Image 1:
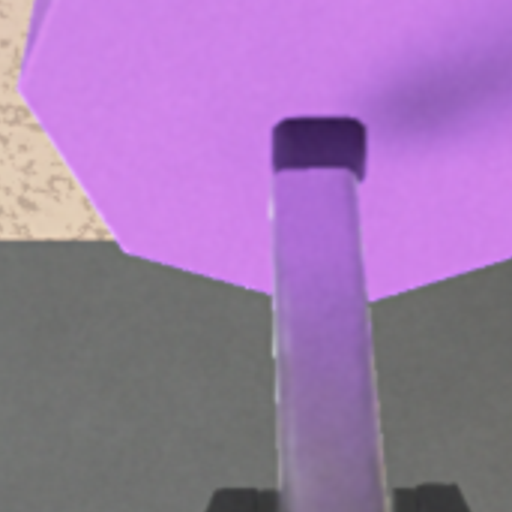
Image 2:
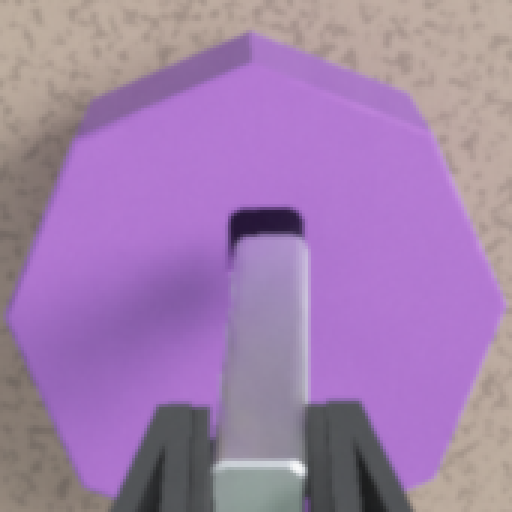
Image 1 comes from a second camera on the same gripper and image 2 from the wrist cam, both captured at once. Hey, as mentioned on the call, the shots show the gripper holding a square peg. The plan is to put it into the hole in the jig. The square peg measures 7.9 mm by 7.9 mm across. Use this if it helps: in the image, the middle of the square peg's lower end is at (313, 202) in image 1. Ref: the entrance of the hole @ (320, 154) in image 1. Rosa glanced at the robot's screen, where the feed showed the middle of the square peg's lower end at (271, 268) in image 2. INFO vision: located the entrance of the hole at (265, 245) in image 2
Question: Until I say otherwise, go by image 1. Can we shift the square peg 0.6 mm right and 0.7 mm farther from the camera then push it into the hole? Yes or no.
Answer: No. Tilt the square peg's tail end 2 deg left and 6 deg farther from the camera, pivoting on its tip. Then make that move, and guide it straight in.
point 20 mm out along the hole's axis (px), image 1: (319, 307)
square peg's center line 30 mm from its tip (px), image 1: (327, 432)
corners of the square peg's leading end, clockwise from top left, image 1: (268, 168), (356, 165), (357, 236), (271, 239)
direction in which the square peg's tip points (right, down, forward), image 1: [-0.06, -0.50, 0.87]
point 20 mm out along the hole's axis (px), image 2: (269, 295)
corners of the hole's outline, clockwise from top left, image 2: (226, 208), (303, 206), (304, 282), (227, 284)
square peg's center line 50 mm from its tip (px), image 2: (259, 490)
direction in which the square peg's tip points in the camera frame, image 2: [0.02, -0.19, 0.98]
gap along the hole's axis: 7.5 mm
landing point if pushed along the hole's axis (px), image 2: (270, 251)
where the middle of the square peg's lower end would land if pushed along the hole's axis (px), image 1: (314, 148)
